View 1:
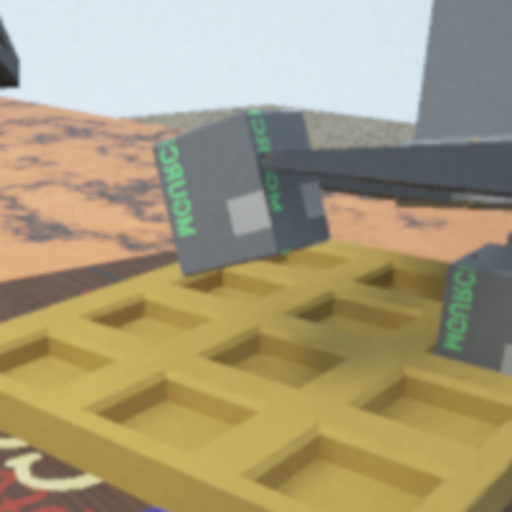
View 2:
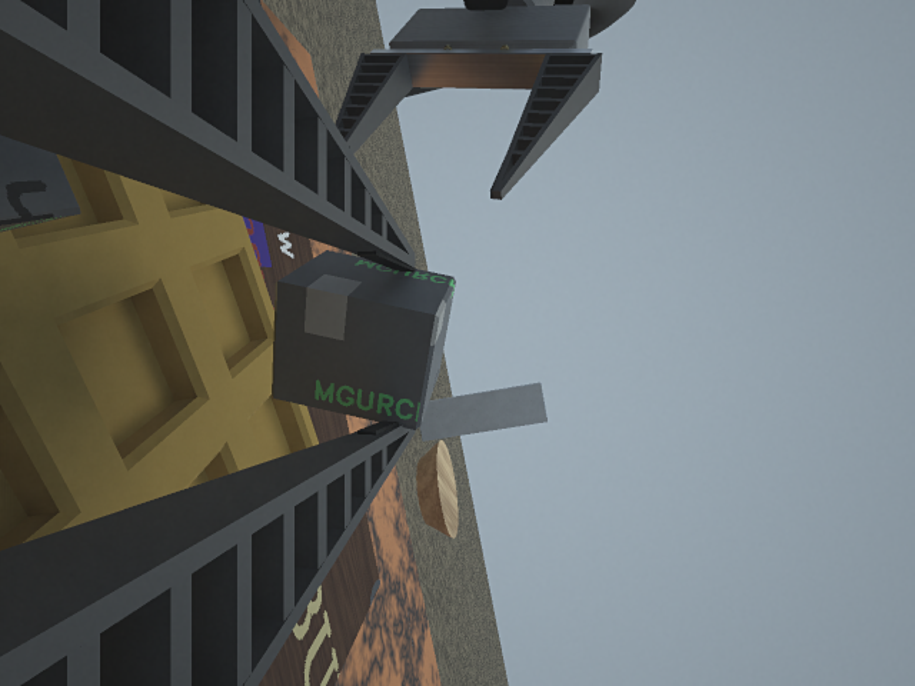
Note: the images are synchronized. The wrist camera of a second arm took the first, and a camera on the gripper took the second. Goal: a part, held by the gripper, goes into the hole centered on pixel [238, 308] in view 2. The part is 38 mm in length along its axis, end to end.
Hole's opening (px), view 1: (176, 407)
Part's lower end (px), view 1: (257, 259)
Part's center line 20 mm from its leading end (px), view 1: (241, 190)
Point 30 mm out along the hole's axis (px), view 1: (180, 302)
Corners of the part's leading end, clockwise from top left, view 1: (187, 277), (241, 262), (327, 242), (276, 256)
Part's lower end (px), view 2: (298, 319)
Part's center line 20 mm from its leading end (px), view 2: (371, 335)
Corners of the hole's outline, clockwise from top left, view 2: (195, 271), (243, 252), (272, 337), (233, 370)
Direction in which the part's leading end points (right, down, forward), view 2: [-0.98, -0.21, 0.04]
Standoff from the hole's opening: 34 mm
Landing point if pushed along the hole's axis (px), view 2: (181, 341)
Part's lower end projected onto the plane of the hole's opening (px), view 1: (249, 369)
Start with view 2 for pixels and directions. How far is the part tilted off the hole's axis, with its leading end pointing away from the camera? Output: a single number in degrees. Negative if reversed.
-1.2
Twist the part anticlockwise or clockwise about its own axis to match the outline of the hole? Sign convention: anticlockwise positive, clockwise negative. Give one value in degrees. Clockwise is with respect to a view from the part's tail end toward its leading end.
-3.2
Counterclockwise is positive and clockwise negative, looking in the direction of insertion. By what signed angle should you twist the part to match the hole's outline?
-3.2°
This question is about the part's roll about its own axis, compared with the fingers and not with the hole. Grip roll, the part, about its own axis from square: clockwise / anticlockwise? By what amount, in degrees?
23.5 deg anticlockwise
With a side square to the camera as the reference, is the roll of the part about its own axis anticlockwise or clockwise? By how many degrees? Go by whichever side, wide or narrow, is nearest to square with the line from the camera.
25.2 deg anticlockwise
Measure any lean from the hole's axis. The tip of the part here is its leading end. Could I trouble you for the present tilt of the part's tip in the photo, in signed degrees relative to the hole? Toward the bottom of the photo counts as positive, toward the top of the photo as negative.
-22.6°
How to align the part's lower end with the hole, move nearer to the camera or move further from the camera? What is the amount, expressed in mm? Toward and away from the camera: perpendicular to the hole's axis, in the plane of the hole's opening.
34 mm further
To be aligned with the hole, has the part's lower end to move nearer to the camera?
No
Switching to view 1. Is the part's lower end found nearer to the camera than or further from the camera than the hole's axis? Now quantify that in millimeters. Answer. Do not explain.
28 mm further
